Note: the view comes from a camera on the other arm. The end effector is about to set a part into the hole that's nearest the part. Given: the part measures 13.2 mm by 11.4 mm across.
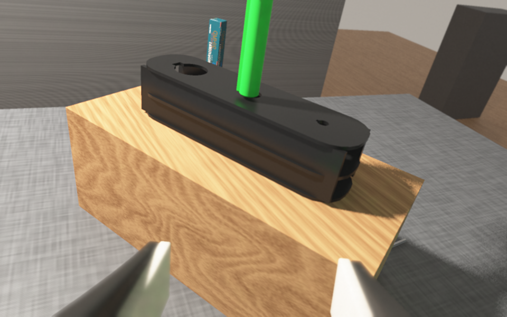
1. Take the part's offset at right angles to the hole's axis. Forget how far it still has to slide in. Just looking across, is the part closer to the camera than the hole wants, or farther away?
closer
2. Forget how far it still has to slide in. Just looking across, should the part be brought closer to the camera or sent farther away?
farther away
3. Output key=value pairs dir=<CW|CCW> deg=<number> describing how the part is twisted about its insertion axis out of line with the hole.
dir=CCW deg=12
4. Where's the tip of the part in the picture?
[248, 94]
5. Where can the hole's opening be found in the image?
[251, 93]
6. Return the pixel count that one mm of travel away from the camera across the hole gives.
0.6
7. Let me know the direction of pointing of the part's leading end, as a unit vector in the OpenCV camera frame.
[-0.13, 0.84, 0.52]
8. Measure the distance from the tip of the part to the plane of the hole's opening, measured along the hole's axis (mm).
2 mm
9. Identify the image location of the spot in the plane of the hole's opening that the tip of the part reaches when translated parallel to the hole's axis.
[248, 97]
